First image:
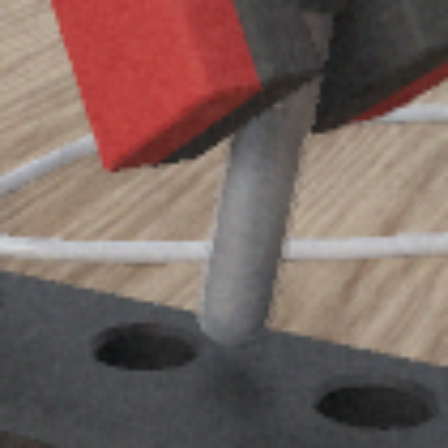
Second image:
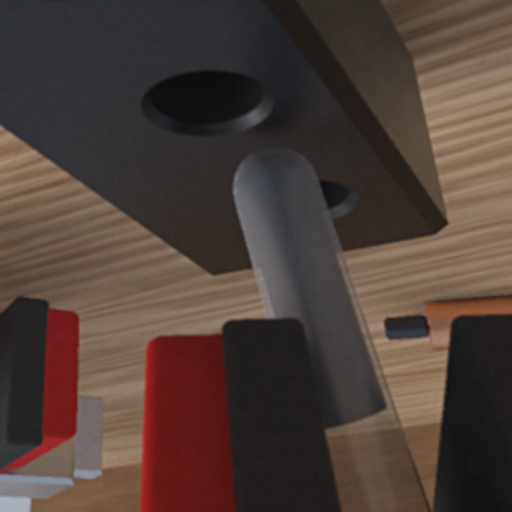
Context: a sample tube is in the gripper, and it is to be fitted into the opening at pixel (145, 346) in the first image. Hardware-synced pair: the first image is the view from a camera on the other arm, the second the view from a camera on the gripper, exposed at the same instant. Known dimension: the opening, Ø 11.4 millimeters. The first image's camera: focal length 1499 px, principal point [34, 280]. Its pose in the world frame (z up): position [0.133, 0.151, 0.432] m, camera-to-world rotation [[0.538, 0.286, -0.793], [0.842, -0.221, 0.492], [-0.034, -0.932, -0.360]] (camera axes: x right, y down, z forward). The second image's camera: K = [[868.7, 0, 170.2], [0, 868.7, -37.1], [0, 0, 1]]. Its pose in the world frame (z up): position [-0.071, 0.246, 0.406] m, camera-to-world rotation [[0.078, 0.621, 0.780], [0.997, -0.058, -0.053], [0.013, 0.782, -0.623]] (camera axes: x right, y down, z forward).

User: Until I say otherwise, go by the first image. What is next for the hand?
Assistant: Tilt the sample tube's back end 10° left and 6° to the near side, pivoting on its leading end. Move the sample tube 9 mm left and 3 mm to the far side. Then push it straight in.
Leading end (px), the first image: [229, 344]
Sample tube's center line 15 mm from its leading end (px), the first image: [253, 213]
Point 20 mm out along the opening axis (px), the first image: [144, 176]
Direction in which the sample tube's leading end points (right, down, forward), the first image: [-0.14, 0.95, 0.27]
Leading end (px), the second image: [264, 151]
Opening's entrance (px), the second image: [207, 105]
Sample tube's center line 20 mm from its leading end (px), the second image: [324, 347]
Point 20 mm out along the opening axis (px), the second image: [216, 311]
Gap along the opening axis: 1 mm
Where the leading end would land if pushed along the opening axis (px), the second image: [263, 139]
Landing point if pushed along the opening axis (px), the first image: [228, 356]
